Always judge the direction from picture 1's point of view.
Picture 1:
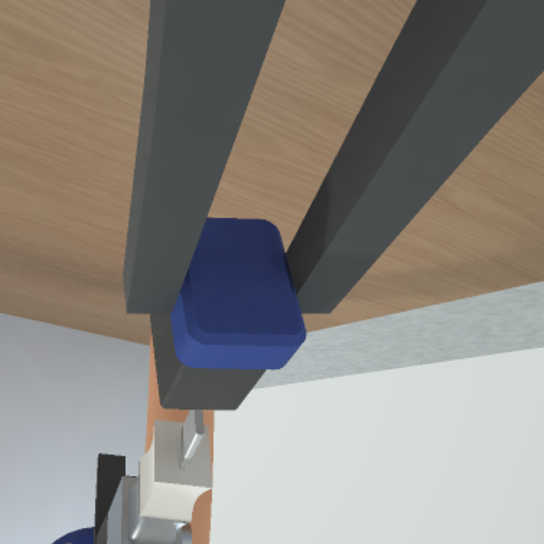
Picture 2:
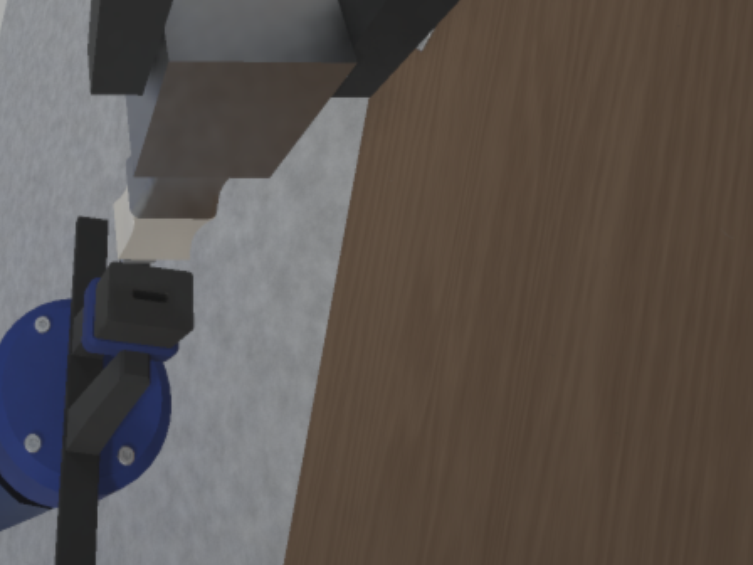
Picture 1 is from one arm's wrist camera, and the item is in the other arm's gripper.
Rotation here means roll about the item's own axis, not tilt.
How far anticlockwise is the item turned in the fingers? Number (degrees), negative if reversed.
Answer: 0
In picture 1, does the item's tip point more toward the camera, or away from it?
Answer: toward
